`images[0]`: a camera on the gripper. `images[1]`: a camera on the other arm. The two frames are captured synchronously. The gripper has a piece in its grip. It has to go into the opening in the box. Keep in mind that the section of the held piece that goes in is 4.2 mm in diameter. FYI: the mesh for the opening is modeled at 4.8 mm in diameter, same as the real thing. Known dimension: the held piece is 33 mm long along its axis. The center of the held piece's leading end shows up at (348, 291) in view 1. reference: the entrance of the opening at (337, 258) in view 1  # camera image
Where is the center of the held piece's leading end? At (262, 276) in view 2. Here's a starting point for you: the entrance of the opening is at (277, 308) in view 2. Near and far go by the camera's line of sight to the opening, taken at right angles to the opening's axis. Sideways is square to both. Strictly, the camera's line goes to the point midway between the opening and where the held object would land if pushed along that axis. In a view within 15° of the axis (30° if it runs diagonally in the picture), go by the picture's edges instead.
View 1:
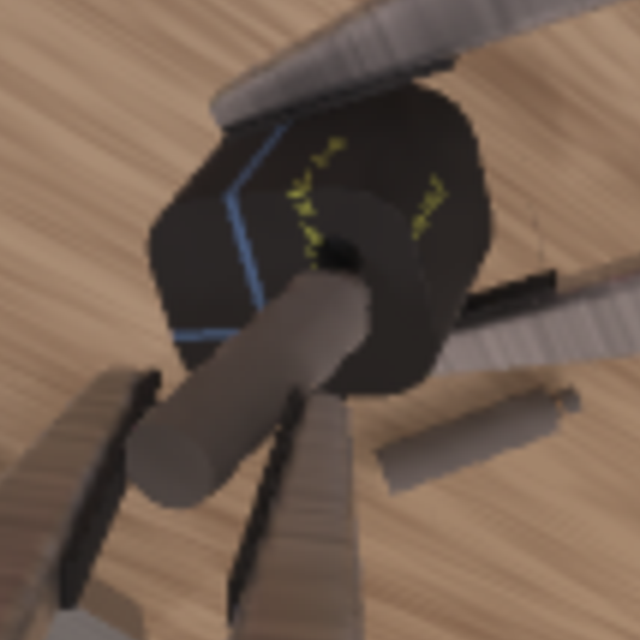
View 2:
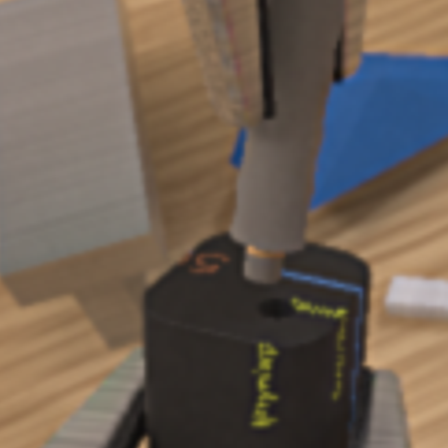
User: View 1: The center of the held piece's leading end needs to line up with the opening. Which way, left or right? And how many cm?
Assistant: left, 0.24 cm
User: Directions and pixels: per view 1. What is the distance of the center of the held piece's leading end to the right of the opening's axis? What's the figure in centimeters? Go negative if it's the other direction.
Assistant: 0.24
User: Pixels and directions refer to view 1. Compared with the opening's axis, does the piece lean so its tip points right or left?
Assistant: right
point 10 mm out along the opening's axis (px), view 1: (305, 309)
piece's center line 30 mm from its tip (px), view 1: (185, 449)
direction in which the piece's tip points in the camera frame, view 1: [0.25, -0.43, 0.87]
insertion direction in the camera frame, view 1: [0.11, -0.49, 0.86]
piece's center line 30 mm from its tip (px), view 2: (303, 10)
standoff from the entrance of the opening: 0.51 cm
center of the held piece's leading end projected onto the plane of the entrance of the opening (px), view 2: (261, 315)
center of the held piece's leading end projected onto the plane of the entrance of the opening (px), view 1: (363, 266)
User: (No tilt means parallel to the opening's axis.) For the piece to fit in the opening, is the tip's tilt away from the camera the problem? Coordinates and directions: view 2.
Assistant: No
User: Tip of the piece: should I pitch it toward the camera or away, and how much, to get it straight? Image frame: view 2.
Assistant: Away, 6°
